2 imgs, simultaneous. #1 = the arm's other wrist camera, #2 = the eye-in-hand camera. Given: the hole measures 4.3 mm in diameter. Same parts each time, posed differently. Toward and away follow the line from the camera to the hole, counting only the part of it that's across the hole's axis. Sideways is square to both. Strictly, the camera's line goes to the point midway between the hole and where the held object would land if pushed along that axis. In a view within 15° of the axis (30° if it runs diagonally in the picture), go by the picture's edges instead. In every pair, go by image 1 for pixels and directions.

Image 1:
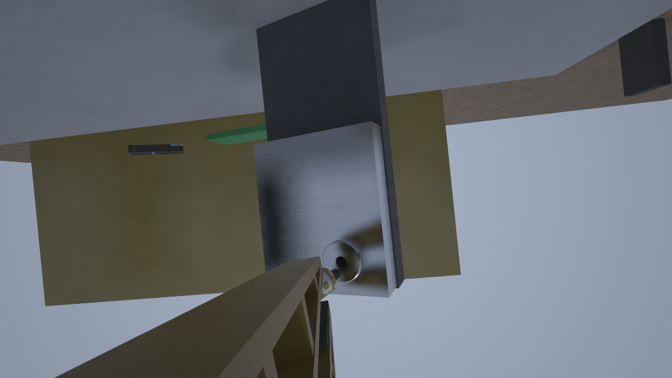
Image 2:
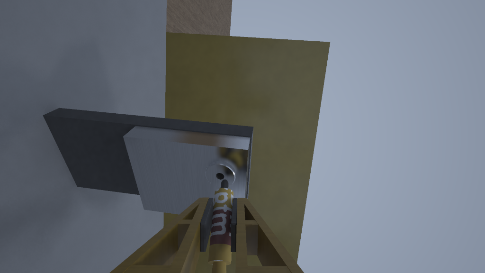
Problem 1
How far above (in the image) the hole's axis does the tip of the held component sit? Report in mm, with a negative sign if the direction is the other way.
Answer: -3
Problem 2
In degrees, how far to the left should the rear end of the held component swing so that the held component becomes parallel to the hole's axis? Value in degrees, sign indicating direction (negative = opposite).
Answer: -16
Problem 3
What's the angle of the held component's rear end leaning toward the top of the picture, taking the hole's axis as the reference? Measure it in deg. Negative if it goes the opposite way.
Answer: -9
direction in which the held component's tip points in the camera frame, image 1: [0.64, -0.20, 0.74]
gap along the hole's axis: 3 mm

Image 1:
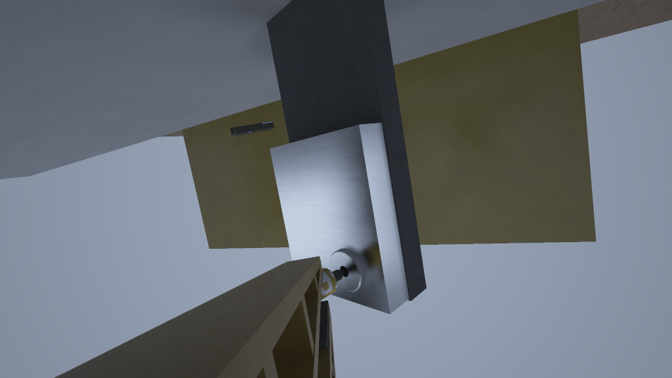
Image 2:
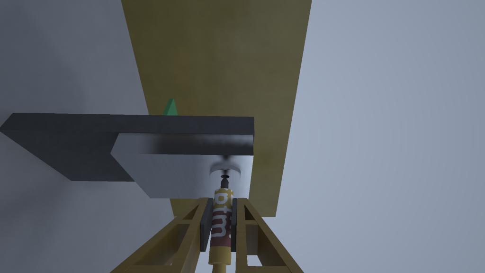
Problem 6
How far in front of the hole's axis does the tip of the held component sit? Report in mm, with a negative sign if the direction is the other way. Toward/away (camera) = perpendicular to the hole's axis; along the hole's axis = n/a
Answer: 0
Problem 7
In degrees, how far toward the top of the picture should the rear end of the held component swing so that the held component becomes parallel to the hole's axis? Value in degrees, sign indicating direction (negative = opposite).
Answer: 0
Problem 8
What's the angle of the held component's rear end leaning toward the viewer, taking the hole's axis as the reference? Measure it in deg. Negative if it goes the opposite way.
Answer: 0
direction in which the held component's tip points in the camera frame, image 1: [0.72, -0.20, 0.67]
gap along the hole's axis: 1 mm

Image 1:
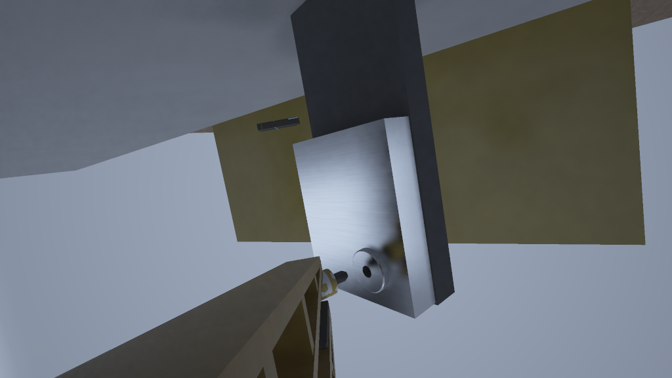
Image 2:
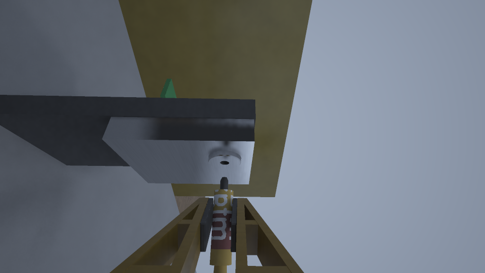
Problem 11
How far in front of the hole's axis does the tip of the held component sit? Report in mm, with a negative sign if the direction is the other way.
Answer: -4
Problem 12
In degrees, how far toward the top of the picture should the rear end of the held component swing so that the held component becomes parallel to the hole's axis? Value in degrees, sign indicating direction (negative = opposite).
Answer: -3
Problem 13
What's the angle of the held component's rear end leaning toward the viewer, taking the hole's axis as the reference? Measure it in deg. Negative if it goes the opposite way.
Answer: -5
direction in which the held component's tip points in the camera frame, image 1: [0.83, -0.20, 0.52]
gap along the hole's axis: 5 mm

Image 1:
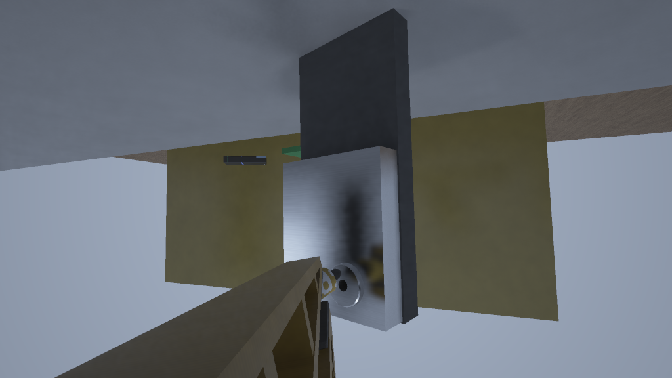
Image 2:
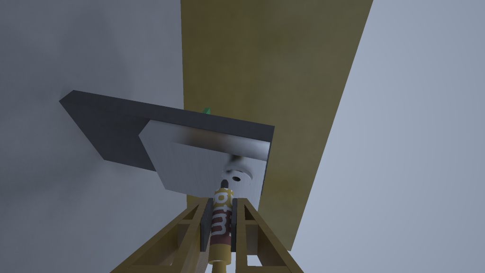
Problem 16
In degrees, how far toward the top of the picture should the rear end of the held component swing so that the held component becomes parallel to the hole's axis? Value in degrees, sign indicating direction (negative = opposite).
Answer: 12
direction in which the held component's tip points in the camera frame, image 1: [0.64, -0.20, 0.74]
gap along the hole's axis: 2 mm

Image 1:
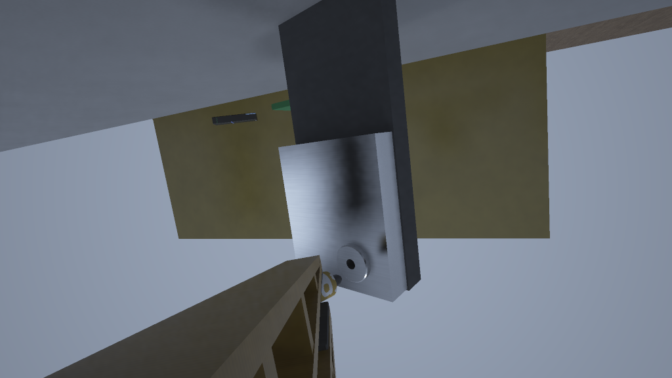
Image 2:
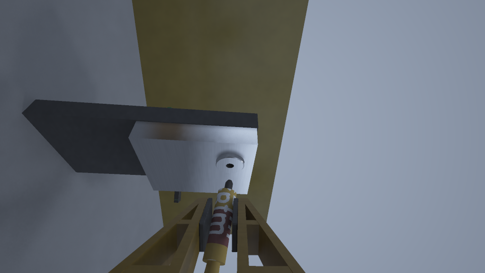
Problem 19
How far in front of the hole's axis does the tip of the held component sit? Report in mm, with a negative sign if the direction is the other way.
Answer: 3
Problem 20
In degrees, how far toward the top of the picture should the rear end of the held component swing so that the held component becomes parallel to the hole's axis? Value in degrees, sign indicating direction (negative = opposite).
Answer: -6
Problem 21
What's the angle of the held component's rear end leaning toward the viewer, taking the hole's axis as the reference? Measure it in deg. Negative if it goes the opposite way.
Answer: 4
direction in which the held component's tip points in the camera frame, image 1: [0.66, -0.07, 0.75]
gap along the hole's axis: 11 mm

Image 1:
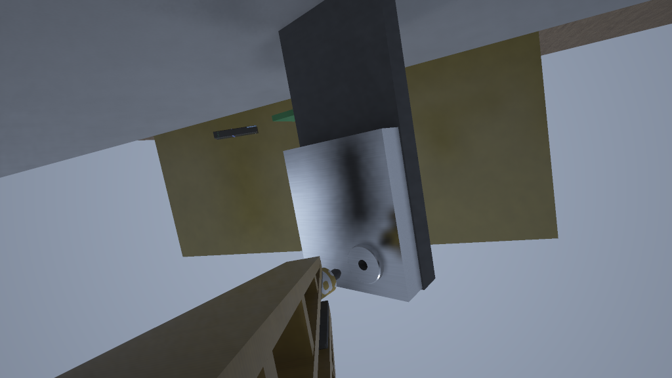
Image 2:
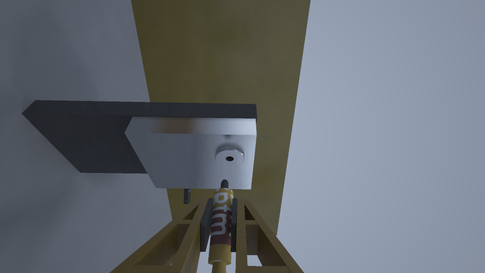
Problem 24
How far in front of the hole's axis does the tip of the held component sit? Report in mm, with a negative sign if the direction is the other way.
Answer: -1
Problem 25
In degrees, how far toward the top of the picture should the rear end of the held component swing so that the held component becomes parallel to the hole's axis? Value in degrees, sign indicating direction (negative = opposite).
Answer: 0
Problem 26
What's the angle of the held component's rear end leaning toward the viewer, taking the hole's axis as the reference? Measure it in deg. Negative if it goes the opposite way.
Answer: 0
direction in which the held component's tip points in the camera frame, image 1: [0.65, -0.20, 0.74]
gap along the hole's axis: 12 mm
